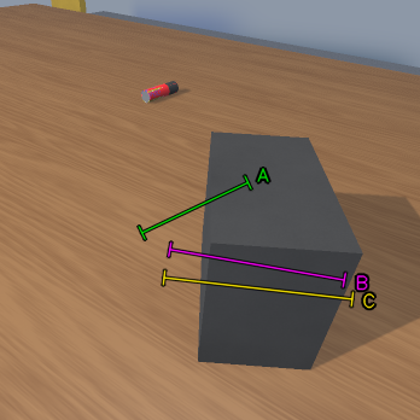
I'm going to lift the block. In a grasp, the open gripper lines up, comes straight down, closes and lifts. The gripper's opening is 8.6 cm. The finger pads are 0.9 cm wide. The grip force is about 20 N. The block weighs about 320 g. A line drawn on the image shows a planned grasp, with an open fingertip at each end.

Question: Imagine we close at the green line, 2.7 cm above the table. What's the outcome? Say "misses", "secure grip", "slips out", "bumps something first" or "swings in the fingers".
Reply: slips out
